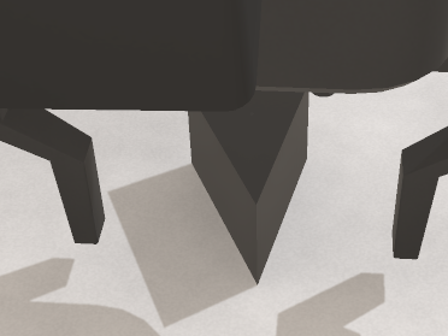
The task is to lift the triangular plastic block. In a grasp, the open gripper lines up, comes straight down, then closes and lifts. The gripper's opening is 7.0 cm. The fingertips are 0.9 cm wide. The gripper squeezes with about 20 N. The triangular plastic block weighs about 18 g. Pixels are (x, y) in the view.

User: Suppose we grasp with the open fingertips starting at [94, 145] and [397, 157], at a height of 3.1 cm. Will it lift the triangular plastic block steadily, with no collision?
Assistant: No.
